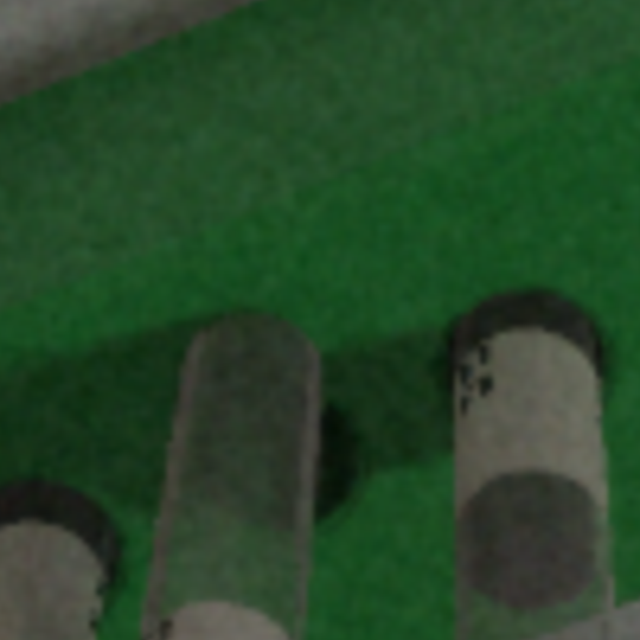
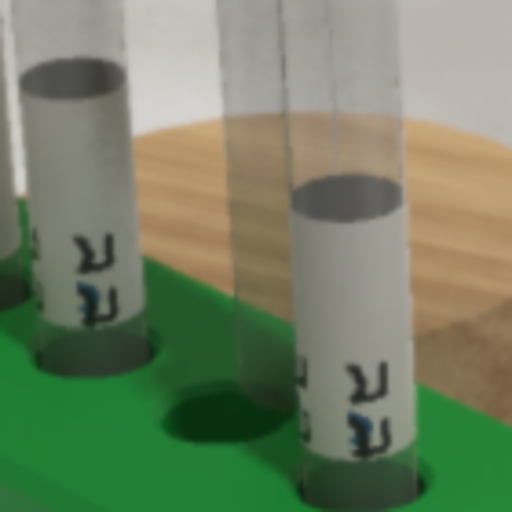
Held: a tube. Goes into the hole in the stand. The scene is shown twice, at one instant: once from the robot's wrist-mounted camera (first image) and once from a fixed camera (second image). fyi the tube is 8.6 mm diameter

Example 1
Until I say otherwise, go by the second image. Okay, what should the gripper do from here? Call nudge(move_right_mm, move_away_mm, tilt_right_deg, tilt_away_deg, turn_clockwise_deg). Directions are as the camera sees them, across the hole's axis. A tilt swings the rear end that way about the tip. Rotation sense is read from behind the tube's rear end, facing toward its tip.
nudge(-5.7, -3.1, 0, 0, 0)
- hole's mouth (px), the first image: (279, 464)
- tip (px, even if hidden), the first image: (254, 371)
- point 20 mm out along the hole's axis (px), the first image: (264, 614)
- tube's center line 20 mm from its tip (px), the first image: (236, 515)
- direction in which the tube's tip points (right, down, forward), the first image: [0.00, -0.44, 0.90]
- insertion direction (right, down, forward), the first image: [0.00, -0.44, 0.90]
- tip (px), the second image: (294, 388)
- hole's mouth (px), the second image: (223, 412)
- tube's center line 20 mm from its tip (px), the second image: (281, 155)
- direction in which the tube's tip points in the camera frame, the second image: [0.04, 0.86, 0.51]
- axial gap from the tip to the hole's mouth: 0.2 mm
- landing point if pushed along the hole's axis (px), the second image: (294, 390)
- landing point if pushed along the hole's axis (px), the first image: (254, 370)
